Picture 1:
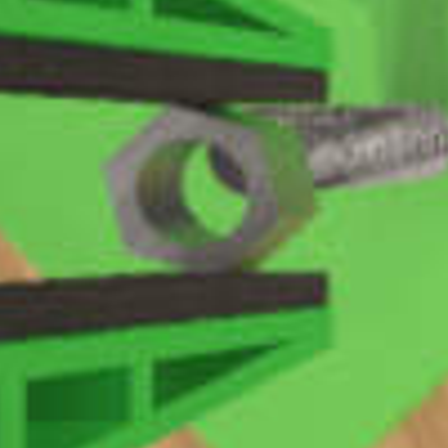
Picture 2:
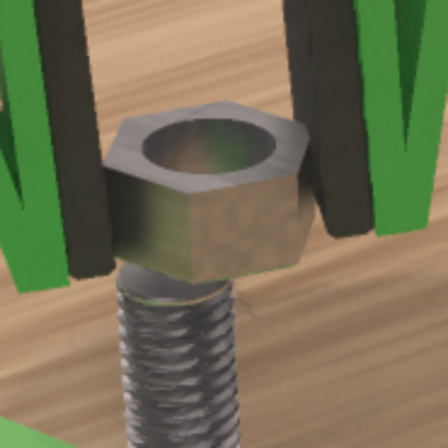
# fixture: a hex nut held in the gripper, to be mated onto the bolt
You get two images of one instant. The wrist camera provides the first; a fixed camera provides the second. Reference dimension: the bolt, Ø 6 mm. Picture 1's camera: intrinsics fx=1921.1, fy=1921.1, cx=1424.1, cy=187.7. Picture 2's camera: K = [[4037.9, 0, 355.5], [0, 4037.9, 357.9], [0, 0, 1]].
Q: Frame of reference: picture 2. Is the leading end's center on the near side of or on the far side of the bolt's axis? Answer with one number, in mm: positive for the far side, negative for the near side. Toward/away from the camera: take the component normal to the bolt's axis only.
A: 0
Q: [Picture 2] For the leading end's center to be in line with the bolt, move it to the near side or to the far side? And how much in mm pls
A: 0 mm
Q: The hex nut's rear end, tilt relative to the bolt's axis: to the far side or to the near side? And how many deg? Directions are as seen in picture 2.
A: Far side, 2°
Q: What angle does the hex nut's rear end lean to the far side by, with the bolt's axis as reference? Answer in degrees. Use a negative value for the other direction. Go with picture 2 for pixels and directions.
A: 2
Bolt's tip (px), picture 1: (249, 153)
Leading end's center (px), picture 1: (236, 185)
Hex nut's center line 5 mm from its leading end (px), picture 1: (192, 192)
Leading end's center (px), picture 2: (212, 239)
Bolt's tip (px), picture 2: (173, 272)
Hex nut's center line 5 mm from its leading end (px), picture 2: (208, 147)
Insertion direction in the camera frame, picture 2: [0.03, 0.87, 0.49]
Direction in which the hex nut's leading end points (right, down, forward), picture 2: [0.01, 0.89, 0.46]
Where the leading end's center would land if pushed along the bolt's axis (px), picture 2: (213, 267)
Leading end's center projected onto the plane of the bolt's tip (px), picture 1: (251, 184)
